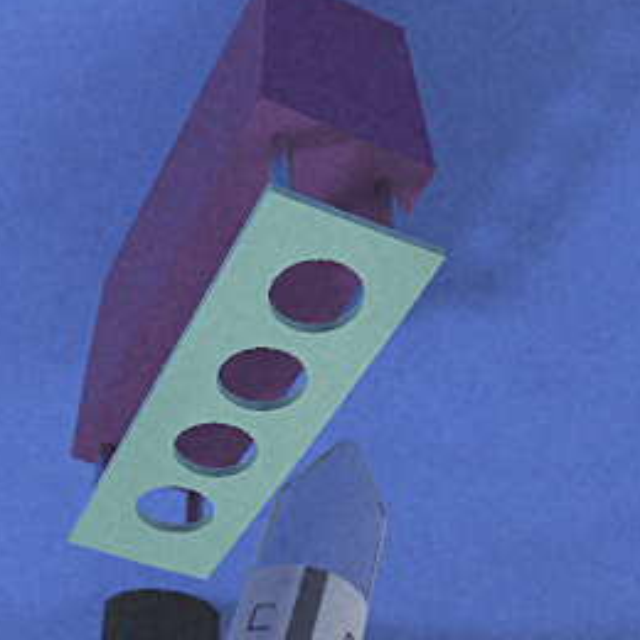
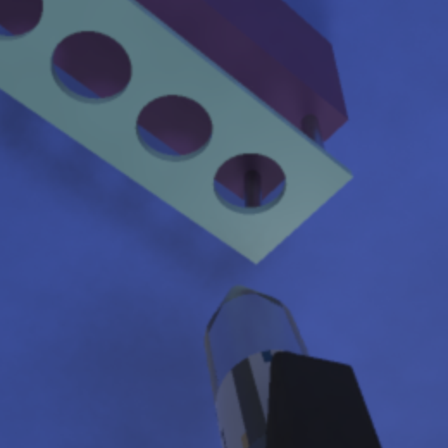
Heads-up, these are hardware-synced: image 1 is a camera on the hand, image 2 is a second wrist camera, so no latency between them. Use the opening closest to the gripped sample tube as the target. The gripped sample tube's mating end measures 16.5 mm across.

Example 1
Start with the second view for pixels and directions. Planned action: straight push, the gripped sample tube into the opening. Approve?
No. Swing the gripped sample tube's rear end 9 degrees left and 14 degrees to the far side, pivoting on its leading end. Move the gripped sample tube 3.1 mm right and 1.9 mm to the near side. Then push it straight in.
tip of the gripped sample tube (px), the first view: [348, 447]
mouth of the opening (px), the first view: [316, 297]
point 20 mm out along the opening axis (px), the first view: [324, 372]
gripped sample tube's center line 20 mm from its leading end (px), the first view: [323, 539]
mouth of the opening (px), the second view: [249, 184]
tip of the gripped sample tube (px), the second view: [237, 294]
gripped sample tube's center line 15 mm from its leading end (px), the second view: [250, 337]
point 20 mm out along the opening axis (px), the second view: [251, 237]
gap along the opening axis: 35.2 mm
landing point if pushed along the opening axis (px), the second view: [237, 191]
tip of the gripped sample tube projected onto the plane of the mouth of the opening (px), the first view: [331, 306]

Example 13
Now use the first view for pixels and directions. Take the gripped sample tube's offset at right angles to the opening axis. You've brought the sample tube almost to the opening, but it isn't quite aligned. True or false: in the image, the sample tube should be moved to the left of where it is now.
True

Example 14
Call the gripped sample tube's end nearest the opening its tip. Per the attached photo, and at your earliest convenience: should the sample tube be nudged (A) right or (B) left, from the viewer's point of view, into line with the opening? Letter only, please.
B

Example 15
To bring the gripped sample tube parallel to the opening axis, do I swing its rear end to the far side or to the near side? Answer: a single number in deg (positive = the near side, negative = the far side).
-6

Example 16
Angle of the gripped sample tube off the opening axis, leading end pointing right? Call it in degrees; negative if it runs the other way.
15

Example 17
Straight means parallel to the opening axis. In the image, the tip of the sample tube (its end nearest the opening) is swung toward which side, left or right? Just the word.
right
